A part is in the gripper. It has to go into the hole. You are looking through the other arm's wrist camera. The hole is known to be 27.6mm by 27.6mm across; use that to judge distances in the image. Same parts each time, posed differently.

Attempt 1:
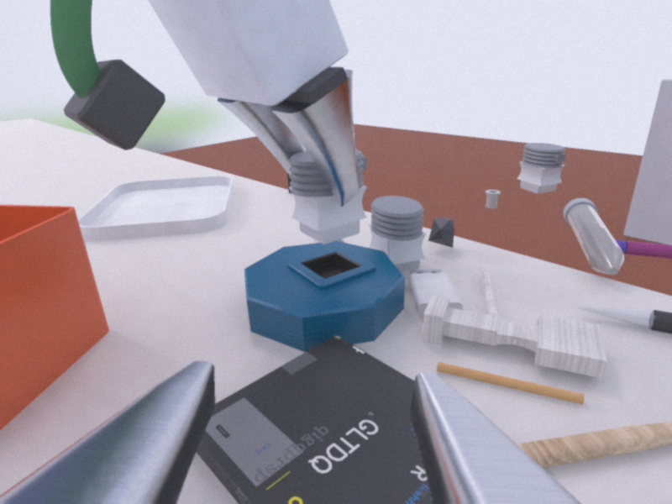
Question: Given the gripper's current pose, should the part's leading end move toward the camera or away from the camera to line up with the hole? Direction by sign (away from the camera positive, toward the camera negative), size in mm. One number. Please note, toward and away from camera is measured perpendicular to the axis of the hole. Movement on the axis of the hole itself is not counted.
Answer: 0.0
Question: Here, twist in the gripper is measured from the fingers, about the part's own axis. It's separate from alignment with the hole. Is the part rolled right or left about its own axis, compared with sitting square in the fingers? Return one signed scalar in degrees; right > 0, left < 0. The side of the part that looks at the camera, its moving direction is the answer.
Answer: 0
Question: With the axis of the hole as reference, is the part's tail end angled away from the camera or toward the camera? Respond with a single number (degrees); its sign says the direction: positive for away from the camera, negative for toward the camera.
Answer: 0
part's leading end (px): (329, 232)
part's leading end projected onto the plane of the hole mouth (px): (330, 264)

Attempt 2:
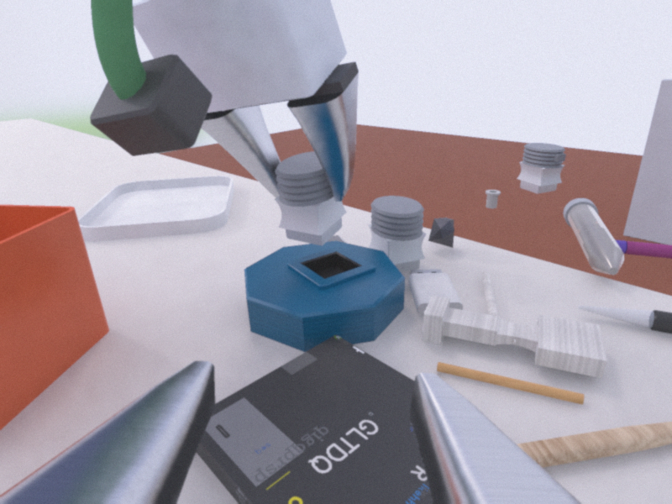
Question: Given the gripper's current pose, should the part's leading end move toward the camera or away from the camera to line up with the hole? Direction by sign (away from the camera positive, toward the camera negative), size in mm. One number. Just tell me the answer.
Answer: -16.1
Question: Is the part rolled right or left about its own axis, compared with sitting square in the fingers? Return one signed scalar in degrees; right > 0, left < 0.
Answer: -1
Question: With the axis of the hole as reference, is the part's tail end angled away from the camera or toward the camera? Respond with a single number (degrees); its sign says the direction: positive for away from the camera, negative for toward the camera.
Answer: -6
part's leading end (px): (314, 233)
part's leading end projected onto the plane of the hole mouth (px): (316, 254)

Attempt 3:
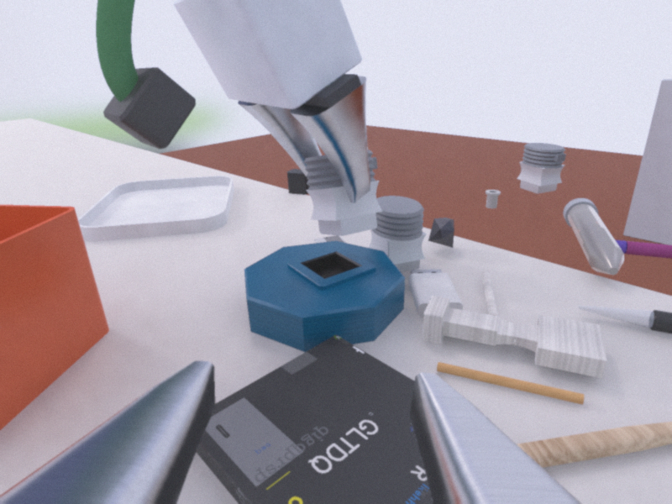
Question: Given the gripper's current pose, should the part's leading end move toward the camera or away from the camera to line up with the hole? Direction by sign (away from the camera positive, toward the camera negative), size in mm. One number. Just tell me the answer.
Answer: -9.6
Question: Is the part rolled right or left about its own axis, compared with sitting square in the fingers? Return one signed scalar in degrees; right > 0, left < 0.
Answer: 0
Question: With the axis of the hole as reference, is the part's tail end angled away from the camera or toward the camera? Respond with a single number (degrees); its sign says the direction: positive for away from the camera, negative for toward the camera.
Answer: 14
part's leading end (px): (348, 231)
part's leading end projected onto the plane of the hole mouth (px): (348, 257)

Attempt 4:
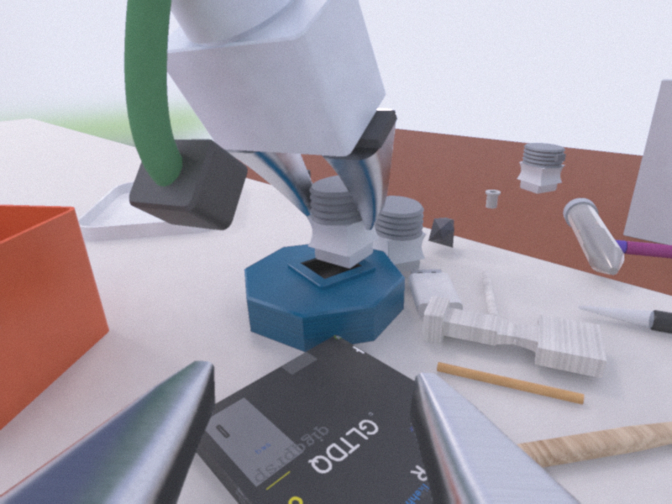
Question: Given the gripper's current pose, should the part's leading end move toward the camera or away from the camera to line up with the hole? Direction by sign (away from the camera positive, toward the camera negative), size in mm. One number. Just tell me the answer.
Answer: -5.4
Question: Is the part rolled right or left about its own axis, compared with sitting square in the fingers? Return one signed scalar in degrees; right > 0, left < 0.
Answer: -3
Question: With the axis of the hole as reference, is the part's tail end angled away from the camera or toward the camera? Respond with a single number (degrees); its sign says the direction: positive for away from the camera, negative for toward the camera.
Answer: 0
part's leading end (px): (344, 256)
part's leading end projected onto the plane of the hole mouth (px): (344, 260)

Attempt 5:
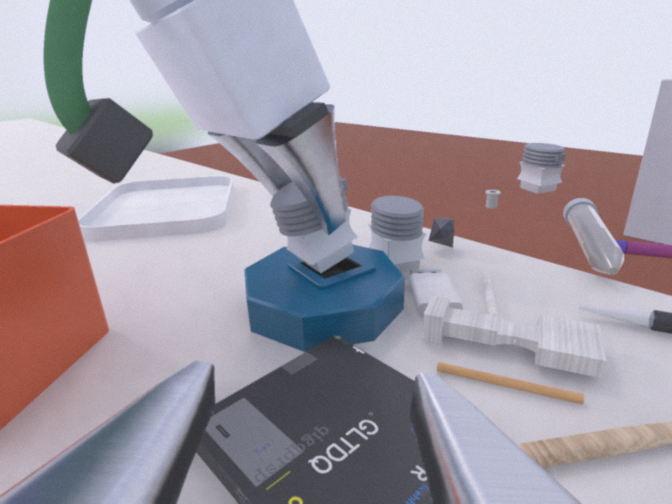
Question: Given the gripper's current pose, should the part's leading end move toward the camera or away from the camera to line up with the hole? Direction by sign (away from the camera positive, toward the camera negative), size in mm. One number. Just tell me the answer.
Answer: -2.5
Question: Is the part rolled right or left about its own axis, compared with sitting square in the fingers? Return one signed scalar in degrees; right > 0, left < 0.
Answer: -1
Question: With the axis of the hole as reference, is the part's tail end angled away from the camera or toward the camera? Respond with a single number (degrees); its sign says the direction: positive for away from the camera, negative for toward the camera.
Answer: -8
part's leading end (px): (325, 255)
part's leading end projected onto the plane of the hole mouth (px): (326, 262)

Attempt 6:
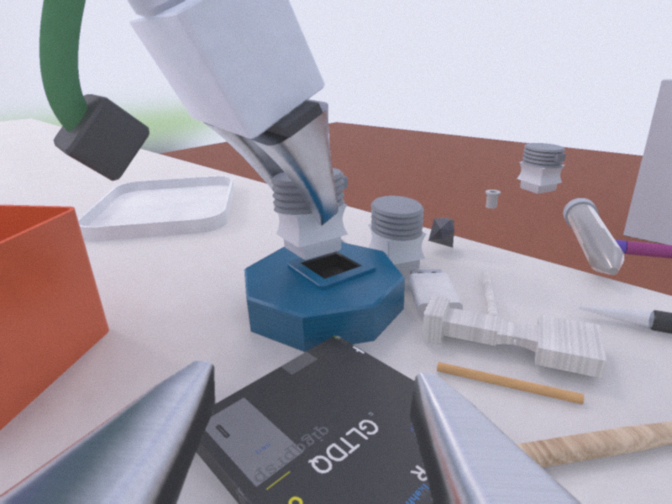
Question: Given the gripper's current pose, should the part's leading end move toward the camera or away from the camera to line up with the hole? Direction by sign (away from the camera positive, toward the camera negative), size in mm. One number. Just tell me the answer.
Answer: -6.3
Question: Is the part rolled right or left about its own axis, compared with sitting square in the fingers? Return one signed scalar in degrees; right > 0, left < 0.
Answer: -2
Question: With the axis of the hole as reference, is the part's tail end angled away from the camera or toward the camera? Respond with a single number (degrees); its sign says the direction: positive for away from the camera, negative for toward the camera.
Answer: 2
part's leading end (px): (312, 249)
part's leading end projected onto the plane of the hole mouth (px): (313, 261)

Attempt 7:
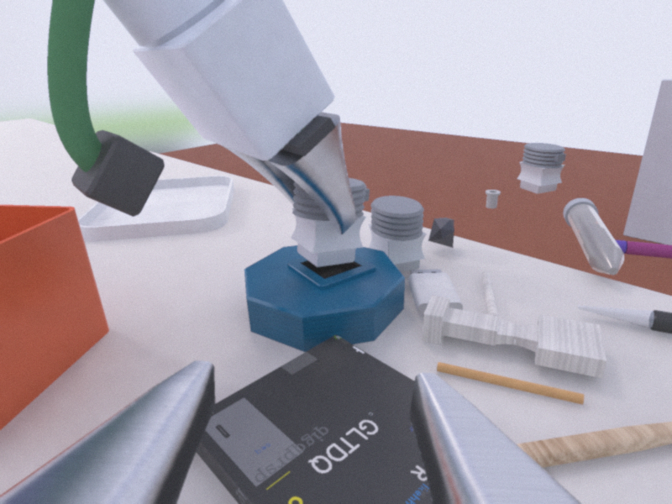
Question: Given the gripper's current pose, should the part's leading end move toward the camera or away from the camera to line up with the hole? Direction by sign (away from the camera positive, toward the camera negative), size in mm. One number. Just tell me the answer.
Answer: -0.6
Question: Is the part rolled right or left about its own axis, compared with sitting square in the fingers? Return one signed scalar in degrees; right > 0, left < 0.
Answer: -5
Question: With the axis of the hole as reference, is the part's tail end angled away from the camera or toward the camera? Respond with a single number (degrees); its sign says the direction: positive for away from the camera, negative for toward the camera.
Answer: 4
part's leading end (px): (325, 257)
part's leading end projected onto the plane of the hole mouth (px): (325, 264)

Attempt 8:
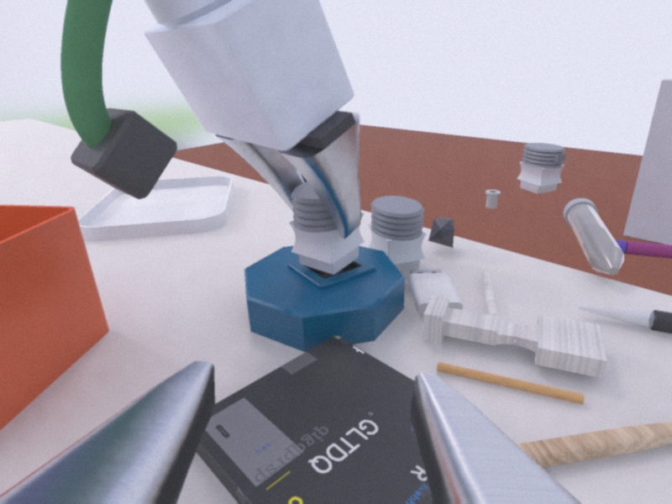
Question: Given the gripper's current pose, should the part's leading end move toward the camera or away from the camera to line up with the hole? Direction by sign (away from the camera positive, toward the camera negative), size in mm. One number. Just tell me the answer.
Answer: 2.0
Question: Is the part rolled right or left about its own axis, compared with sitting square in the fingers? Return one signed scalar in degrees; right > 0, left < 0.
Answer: 15
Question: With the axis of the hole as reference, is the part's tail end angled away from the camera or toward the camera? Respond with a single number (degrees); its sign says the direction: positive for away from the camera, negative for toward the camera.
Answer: -2
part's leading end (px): (329, 260)
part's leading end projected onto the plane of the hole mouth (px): (329, 265)
